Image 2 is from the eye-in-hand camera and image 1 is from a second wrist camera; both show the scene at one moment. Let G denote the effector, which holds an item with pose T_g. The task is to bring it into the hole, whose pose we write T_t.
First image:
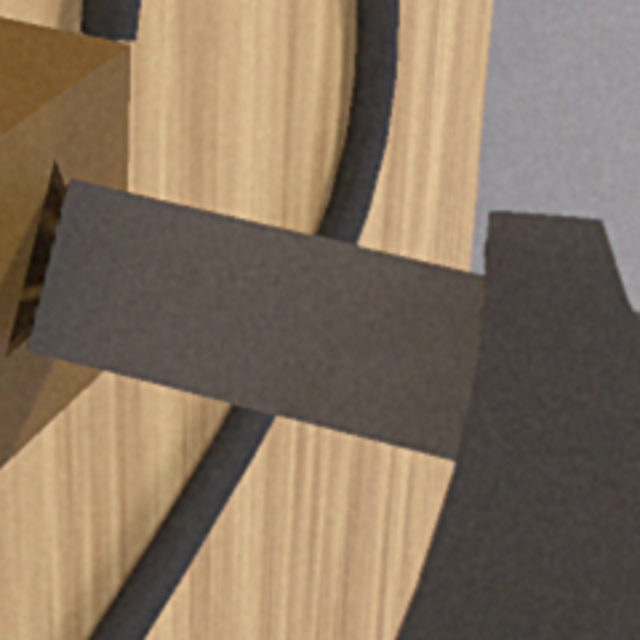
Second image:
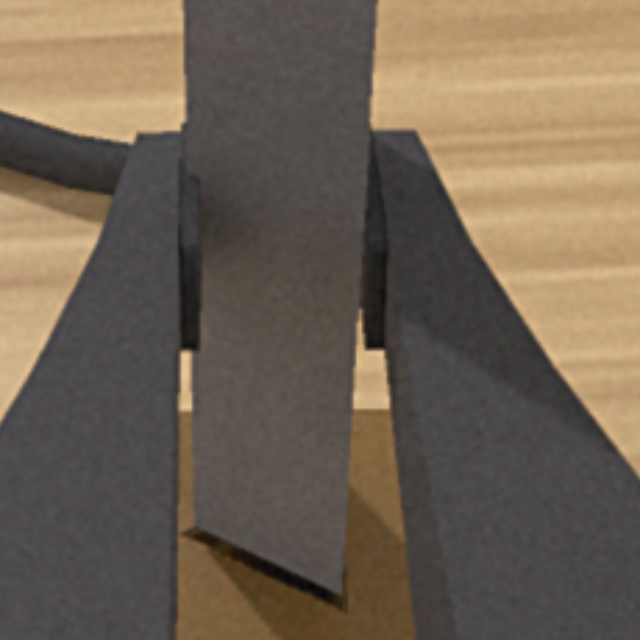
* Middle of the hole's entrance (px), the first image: (54, 264)
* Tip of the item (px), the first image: (66, 269)
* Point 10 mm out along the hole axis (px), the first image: (166, 292)
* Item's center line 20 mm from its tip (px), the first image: (296, 326)
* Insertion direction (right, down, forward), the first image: [-0.93, -0.23, 0.27]
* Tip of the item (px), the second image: (289, 526)
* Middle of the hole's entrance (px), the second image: (288, 533)
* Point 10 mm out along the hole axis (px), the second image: (290, 463)
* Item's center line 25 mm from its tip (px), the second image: (295, 339)
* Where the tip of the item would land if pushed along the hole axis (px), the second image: (289, 534)
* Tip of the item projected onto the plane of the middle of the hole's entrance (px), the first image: (53, 266)
